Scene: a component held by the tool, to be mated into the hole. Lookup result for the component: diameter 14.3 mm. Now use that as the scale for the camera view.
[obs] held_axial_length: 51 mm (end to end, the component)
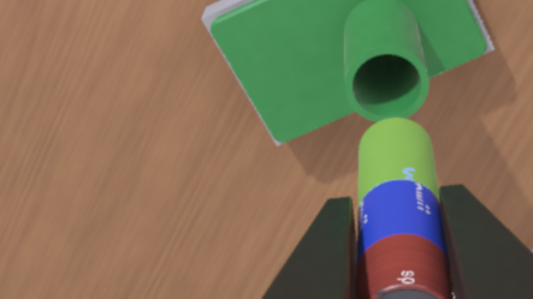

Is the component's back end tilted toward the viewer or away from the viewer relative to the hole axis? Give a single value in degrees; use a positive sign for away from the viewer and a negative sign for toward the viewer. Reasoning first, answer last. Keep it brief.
Tip at (395,149)
30 mm back along its center line: (401,242)
If it were straight, that would be at (406,246)
The difference has a component of 4.3 px toward the viewer
At about 5.15 px/mm, that's 4.3 / 5.15 = 0.8 mm
Its back end leans asin(0.8 / 30) = 2° that way, so its tip points away from the viewer
Final answer: -2
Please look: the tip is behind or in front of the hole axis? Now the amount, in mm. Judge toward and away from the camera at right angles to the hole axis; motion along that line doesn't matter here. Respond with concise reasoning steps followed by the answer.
Tip at (395,149), hole at (386,85)
Gap along the axis ≈ 35.3 mm
Pushed straight in, it lands at (386,70)
Its miss has a component of 15.2 px toward the viewer
Scale that way ≈ 3.87 px/mm
Offset = 15.2 / 3.87 = 3.9 mm
Final answer: In front, 3.9 mm
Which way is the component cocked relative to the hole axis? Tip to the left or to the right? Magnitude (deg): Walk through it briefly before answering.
Tip at (395,149)
30 mm back along its center line: (401,242)
If it were straight, that would be at (406,246)
The difference has a component of 4.8 px to the left
At about 6.18 px/mm, that's 4.8 / 6.18 = 0.8 mm
Its back end leans asin(0.8 / 30) = 2° that way, so its tip points to the right
Final answer: Right, 2°
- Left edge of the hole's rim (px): (352,89)
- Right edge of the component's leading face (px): (432,146)
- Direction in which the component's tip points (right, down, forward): [-0.04, -0.31, 0.95]
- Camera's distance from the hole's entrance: 20.7 cm
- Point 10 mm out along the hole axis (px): (389,105)
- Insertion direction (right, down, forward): [-0.07, -0.34, 0.94]
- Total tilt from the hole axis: 2°
